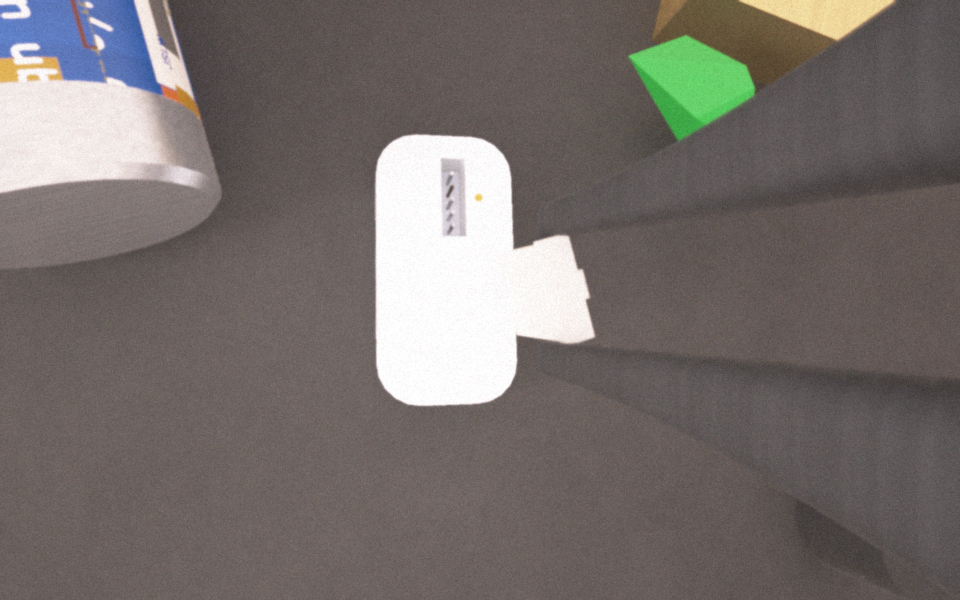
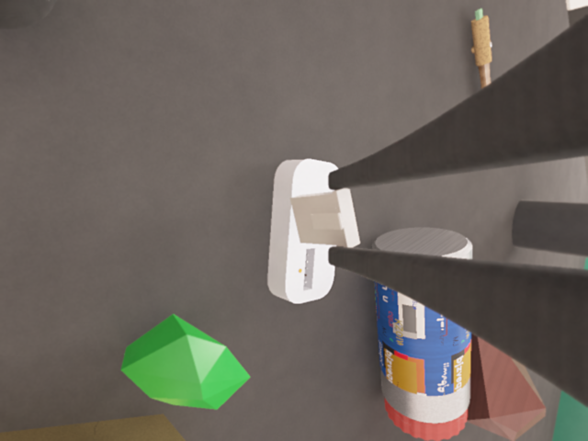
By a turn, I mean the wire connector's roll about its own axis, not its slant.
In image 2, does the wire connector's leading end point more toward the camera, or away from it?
away
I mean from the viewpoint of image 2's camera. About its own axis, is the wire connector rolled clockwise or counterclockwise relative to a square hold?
counterclockwise
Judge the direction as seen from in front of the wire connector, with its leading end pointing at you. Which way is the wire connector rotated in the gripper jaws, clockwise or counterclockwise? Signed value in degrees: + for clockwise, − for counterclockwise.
16
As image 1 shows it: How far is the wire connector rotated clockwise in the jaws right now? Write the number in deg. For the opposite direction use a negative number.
-16
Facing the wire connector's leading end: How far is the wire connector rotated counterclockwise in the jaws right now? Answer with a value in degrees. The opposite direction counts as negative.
-16
